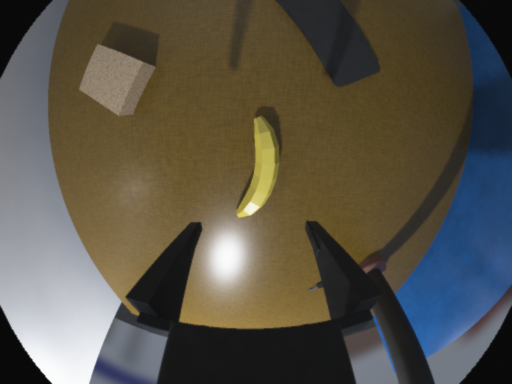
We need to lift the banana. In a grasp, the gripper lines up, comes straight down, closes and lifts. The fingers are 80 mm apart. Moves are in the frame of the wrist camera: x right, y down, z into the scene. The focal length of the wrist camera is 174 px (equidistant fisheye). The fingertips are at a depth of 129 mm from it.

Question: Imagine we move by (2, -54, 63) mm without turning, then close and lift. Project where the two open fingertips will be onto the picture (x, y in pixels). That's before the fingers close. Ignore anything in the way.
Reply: (220, 167) and (291, 166)

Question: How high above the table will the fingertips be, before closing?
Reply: 9 mm

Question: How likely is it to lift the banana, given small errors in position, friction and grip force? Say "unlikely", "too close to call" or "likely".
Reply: likely
